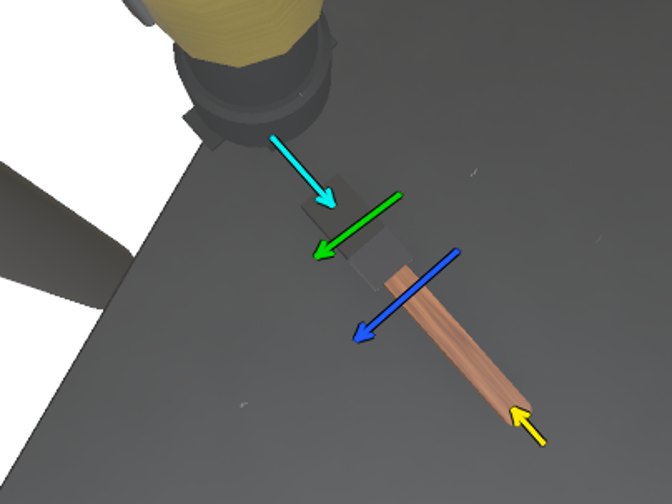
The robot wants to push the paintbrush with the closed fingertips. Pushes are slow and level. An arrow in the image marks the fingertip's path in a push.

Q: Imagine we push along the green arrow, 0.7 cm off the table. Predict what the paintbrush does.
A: It slides, and turns counterclockwise by about 25° (seen from above).
